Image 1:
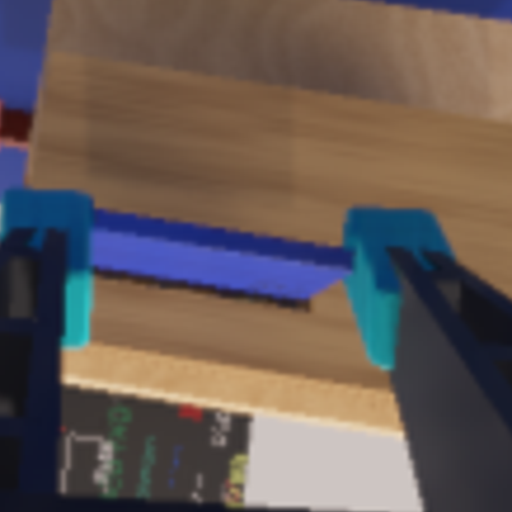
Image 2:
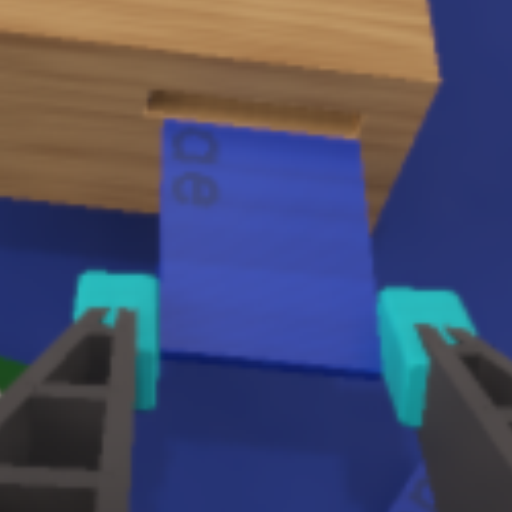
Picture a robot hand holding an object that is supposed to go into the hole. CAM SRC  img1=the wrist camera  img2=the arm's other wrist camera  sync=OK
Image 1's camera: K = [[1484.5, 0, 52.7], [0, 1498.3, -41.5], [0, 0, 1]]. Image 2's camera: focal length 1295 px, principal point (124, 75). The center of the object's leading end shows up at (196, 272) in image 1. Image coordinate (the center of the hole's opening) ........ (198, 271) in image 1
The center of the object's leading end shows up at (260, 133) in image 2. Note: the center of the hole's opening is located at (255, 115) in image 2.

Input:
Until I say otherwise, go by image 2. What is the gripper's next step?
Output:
It's lined up and straight, so slide it straight in.
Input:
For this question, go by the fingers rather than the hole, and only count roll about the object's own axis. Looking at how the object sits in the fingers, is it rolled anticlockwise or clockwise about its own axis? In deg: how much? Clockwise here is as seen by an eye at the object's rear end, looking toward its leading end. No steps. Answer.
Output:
Clockwise, 5.9°
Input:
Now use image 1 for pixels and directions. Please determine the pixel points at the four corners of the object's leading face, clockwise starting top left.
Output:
(91, 246), (304, 280), (302, 299), (88, 265)
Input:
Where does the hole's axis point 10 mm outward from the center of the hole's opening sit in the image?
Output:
(206, 262)
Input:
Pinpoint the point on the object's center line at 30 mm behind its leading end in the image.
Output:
(221, 242)
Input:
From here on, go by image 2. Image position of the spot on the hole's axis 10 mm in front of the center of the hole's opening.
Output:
(256, 178)
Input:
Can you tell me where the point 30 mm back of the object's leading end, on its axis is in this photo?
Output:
(269, 349)
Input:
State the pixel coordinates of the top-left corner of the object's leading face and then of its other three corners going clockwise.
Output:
(164, 117), (358, 138), (354, 149), (162, 128)
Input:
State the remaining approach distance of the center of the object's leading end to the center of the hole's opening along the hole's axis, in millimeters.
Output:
3.4 mm
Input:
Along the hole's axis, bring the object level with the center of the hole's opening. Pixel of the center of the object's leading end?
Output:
(259, 112)
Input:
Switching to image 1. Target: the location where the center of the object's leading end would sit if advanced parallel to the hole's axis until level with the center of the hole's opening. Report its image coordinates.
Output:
(193, 275)
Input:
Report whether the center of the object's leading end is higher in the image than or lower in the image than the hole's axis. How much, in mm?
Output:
Lower, 0.5 mm
